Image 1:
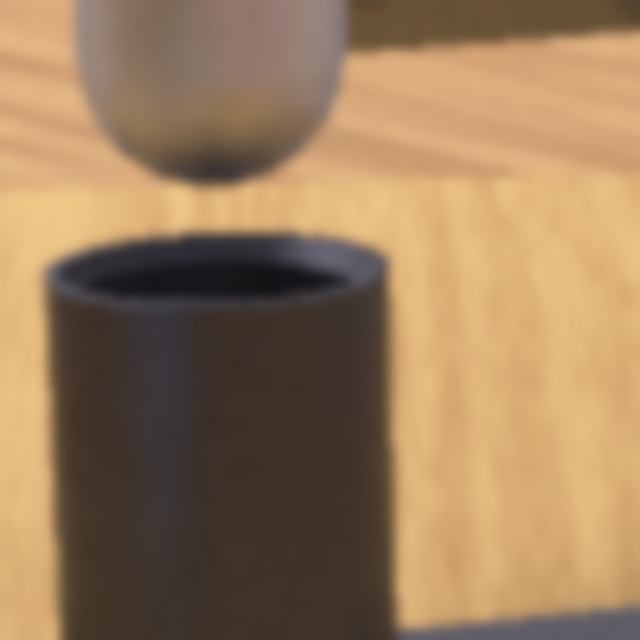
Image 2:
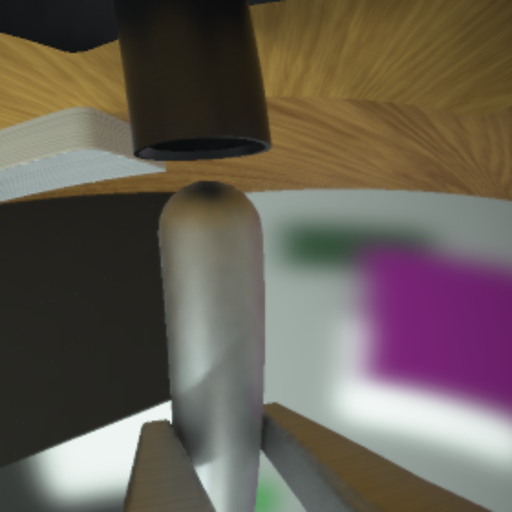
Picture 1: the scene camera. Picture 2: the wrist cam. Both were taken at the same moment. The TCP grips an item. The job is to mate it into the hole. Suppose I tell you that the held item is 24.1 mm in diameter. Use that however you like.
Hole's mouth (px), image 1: (216, 268)
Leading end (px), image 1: (214, 183)
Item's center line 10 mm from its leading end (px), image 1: (211, 70)
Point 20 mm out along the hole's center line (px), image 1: (209, 43)
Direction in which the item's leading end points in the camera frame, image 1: [0.03, 0.92, 0.40]
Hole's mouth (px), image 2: (202, 150)
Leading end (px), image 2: (206, 181)
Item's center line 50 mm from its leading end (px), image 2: (217, 385)
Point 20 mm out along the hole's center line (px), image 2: (210, 234)
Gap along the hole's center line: 8 mm
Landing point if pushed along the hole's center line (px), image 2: (202, 150)
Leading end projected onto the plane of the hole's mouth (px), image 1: (217, 267)
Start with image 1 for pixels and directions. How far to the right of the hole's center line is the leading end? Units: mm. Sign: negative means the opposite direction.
0
